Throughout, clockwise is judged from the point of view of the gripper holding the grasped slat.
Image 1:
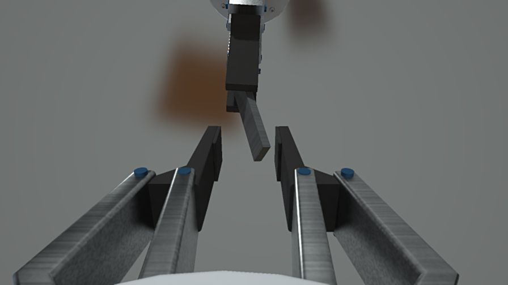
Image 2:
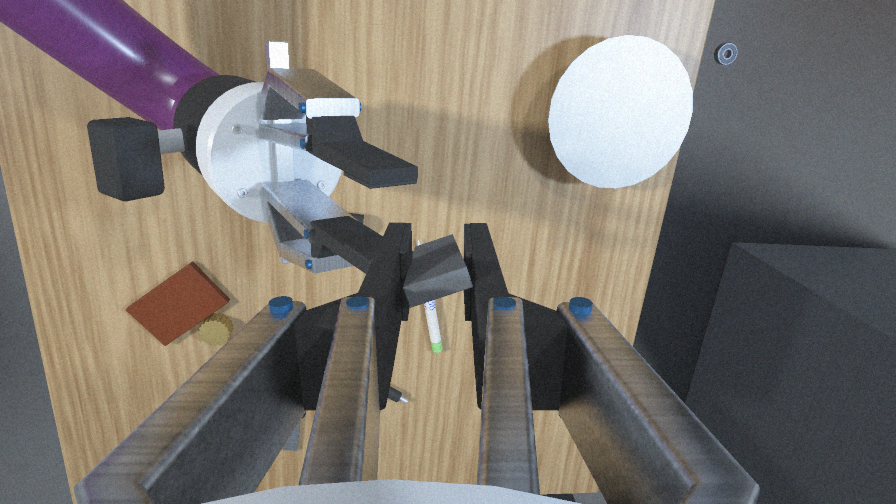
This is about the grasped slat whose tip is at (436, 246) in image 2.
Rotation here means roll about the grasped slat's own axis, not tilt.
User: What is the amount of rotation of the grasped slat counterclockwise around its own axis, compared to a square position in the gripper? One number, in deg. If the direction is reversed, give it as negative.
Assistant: 18.5
